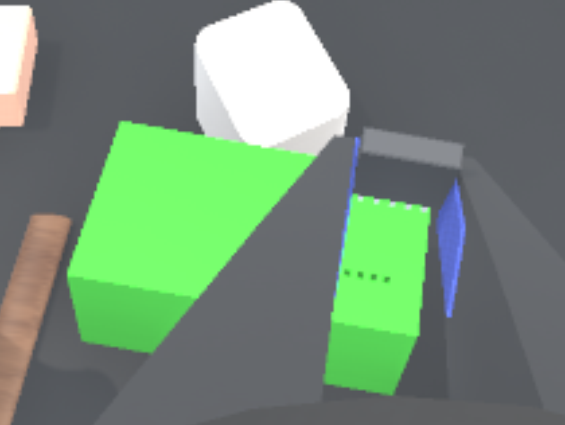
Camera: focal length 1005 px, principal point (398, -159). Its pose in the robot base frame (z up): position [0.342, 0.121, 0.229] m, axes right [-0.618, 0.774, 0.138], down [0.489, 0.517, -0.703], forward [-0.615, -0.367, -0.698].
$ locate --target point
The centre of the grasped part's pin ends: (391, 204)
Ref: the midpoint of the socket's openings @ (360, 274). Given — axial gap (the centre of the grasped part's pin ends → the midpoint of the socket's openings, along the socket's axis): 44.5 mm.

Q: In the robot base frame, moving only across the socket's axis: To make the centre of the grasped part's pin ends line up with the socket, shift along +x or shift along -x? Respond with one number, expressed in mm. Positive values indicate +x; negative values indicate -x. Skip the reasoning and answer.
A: -5.2
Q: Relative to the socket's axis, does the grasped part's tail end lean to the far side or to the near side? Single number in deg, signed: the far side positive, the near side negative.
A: -10
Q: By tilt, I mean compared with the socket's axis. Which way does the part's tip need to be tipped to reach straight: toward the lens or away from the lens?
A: Toward the lens, by 10°.
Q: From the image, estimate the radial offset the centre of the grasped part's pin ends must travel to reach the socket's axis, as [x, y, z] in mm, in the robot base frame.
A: [-5.2, -4.3, 0.0]
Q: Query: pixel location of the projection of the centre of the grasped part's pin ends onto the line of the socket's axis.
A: (391, 164)
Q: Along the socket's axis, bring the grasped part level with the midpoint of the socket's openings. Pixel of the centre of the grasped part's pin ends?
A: (360, 311)
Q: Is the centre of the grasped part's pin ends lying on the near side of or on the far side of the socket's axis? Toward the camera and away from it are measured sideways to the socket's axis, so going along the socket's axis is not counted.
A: Near side
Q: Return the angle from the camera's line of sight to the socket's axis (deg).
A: 23
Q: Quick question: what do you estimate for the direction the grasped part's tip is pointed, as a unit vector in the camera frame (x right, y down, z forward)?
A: [-0.11, 0.57, 0.81]
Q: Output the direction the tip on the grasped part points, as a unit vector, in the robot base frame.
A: [-0.16, -0.09, -0.98]
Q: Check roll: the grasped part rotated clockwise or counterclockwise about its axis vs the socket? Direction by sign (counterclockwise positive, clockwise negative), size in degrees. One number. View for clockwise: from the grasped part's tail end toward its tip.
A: 0
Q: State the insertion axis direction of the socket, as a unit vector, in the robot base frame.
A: [0.00, 0.00, -1.00]
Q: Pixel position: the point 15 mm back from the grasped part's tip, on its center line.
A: (402, 175)
